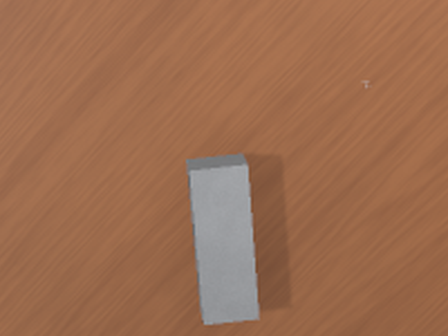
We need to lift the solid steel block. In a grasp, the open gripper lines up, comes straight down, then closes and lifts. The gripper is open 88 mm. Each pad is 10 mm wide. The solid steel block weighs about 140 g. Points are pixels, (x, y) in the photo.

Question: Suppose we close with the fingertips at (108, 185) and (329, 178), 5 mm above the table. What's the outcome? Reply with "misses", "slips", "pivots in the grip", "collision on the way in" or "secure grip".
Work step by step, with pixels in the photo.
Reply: Way in: clear.
The fingers overlap it by 6 mm from their tips.
Width at the pads: 22 mm
Once gripped, the pads press on it head-on.
Weight: about 140 g
Center of mass: (222, 239), 25 mm horizontally from the middle of where it's gripped
The pads can hold that.
Answer: secure grip
